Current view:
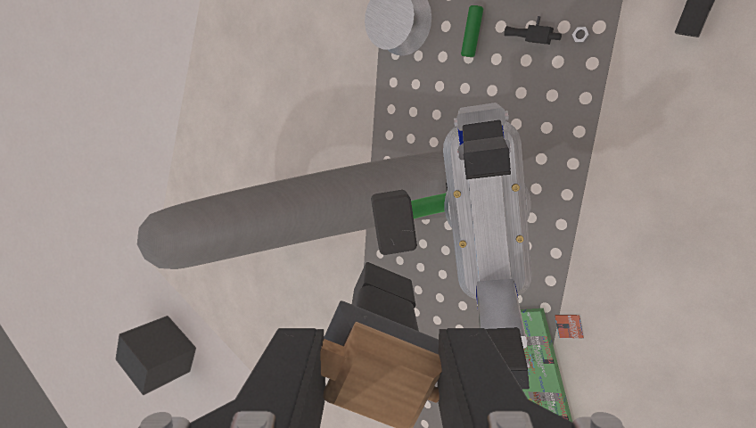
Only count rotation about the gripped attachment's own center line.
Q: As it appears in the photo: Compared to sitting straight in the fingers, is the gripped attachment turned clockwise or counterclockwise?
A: Clockwise

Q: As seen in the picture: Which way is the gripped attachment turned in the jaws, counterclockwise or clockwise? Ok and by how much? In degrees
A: Clockwise, 24°

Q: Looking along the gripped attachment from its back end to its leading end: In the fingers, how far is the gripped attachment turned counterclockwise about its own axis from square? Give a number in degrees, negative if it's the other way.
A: -24

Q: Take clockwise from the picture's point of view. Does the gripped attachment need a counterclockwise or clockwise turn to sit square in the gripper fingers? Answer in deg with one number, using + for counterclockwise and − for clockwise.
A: 24
